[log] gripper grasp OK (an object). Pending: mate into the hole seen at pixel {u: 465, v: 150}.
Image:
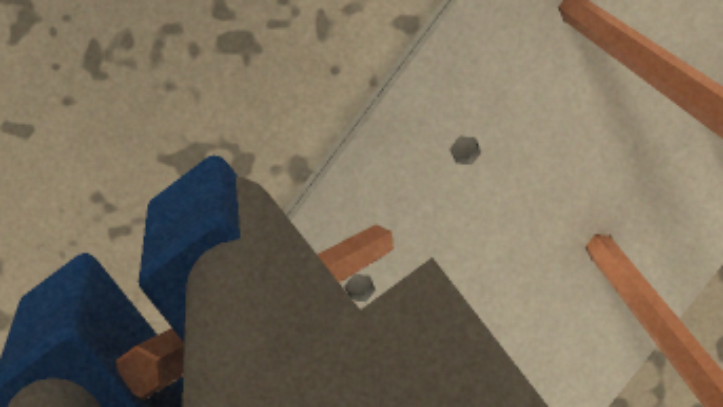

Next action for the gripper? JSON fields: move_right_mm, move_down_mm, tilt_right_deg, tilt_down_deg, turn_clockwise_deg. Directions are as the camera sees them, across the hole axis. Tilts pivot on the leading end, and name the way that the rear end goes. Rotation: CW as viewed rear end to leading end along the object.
{"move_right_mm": 14.3, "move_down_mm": -3.2, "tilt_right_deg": 18, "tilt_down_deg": 8, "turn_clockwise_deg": -16}

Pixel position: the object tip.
[378, 241]

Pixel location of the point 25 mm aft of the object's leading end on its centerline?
[323, 271]

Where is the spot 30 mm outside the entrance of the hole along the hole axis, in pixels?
[504, 209]

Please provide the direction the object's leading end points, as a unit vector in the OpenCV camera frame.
[0.31, -0.02, 0.95]

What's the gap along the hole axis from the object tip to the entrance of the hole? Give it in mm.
31.9 mm

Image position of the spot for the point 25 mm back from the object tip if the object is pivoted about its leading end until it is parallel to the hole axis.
[402, 310]

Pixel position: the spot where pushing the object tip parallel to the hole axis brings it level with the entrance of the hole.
[355, 174]
